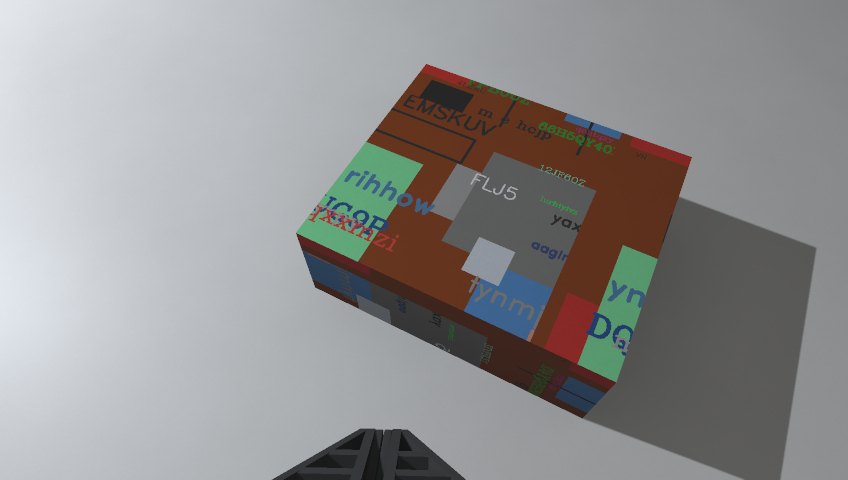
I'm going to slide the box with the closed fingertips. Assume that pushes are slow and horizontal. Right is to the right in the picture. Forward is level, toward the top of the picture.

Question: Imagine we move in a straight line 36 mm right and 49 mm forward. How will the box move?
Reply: It slides, and turns counterclockwise by about 15° (seen from above).

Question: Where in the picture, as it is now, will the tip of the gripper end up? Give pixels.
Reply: [512, 273]
